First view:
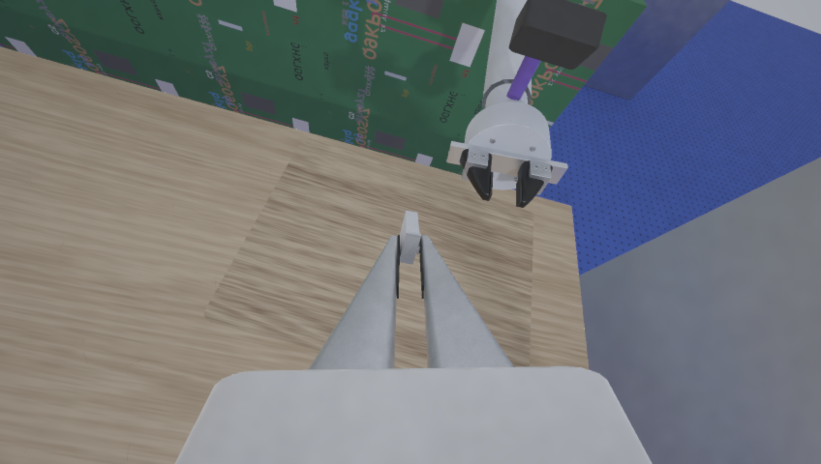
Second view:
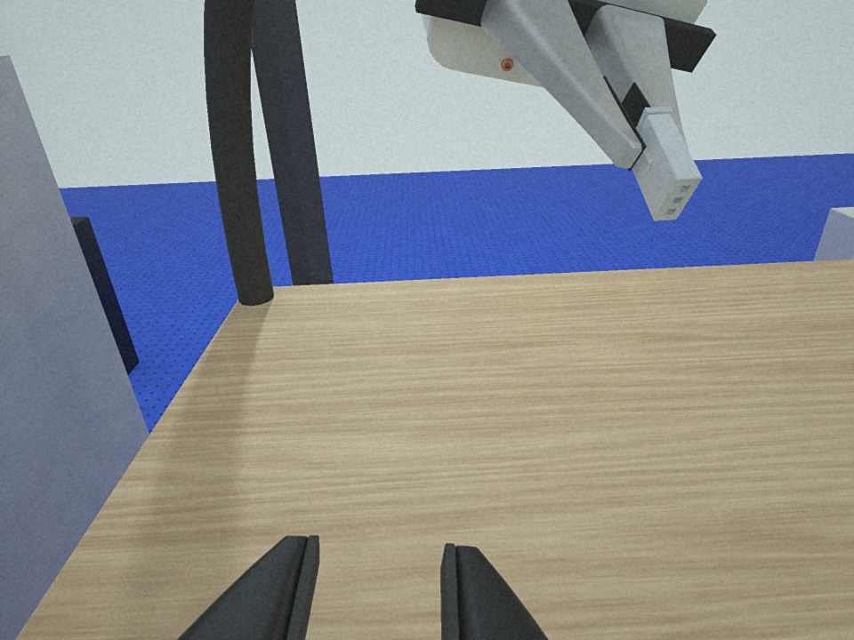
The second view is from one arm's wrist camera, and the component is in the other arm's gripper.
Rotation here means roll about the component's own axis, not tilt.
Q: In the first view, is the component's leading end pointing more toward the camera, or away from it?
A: away

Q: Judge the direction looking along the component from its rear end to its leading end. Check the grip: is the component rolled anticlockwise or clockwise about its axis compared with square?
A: clockwise

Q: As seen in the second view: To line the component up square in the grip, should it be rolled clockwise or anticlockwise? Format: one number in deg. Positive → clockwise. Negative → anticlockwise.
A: 14

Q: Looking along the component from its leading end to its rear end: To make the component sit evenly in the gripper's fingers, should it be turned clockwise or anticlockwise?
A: clockwise

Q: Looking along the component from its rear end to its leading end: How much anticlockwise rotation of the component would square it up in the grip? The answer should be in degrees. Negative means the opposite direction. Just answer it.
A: 14
